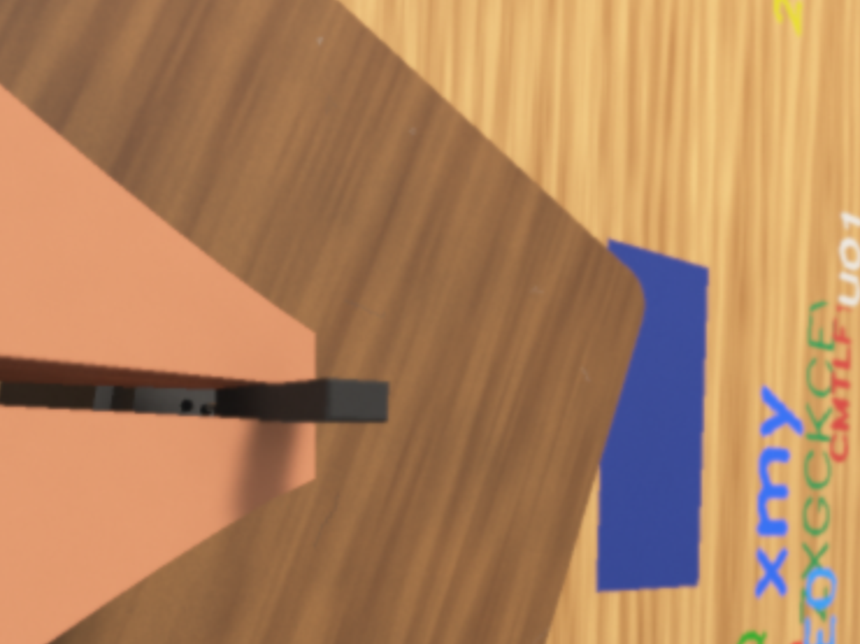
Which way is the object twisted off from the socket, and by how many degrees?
Counterclockwise, 9°

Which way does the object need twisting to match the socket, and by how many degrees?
Clockwise, 9°

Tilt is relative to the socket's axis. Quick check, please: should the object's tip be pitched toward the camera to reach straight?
Yes

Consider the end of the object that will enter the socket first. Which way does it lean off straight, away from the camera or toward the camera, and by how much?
Away from the camera, 7°

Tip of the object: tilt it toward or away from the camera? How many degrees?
Toward, 7°
